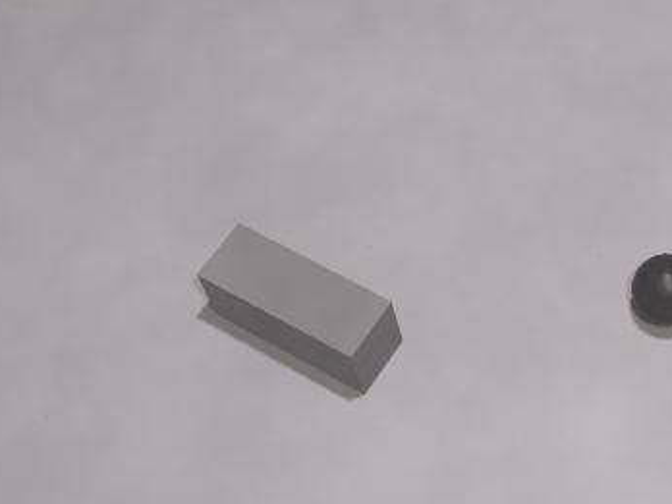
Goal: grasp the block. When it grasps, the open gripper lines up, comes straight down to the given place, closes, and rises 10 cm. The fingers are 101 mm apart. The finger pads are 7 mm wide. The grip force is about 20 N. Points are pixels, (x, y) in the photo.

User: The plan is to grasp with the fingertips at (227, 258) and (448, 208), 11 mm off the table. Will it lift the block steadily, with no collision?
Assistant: No.
